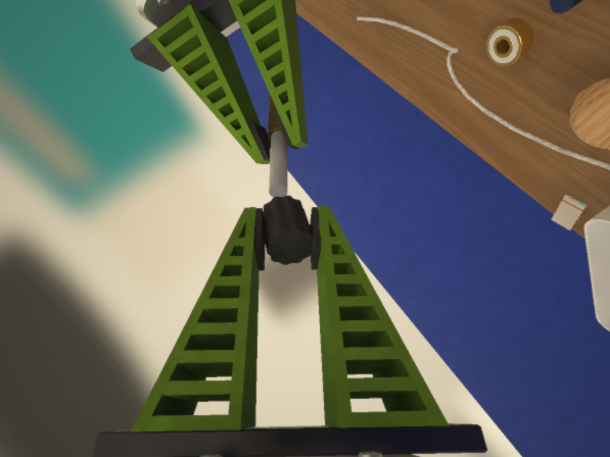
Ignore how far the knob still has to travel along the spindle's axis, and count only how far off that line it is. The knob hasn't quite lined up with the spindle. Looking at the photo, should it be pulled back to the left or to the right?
It should be pulled back to the left.
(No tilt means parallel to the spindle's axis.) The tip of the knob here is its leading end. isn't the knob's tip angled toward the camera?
no
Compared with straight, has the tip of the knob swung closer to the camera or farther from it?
farther
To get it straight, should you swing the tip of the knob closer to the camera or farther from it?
closer
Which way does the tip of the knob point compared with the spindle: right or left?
Left
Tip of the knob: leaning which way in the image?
Left
